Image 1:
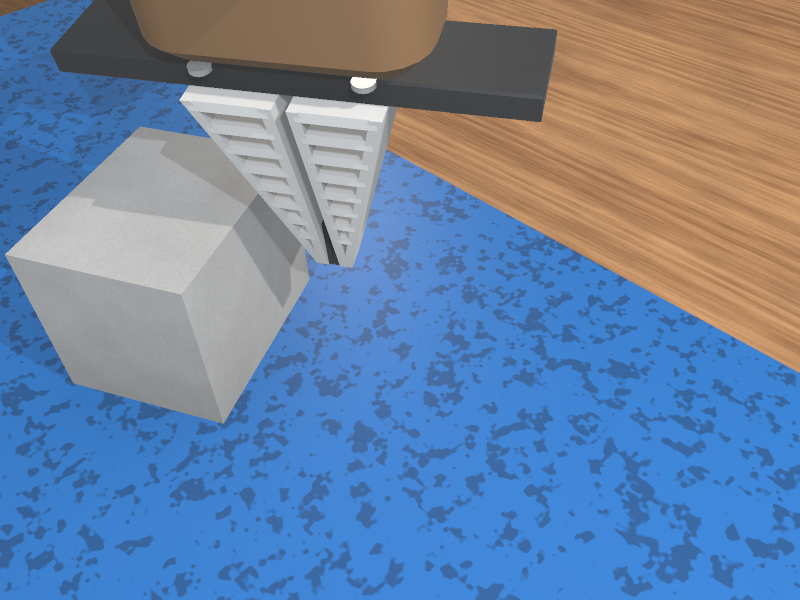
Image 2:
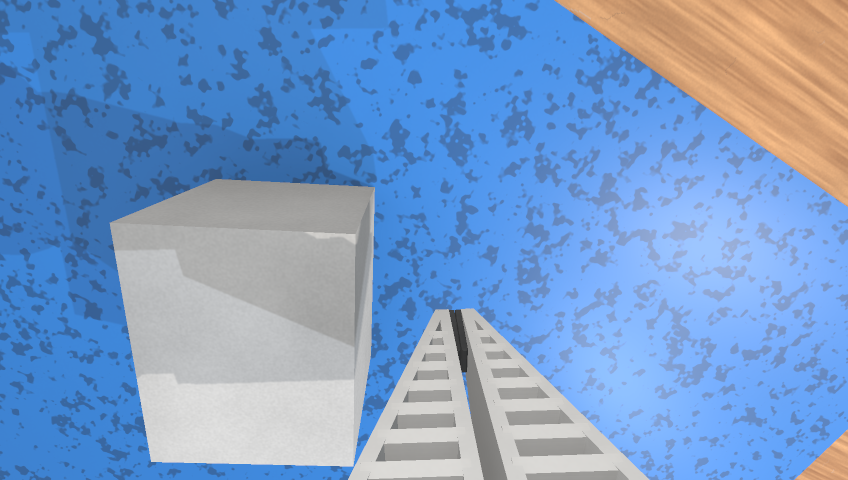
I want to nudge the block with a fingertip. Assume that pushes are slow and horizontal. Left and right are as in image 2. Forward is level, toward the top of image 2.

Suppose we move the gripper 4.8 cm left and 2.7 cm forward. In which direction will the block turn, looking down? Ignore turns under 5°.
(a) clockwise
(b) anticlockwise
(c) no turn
b

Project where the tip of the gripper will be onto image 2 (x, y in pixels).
(255, 222)

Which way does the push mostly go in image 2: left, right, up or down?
left

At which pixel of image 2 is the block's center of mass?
(277, 306)
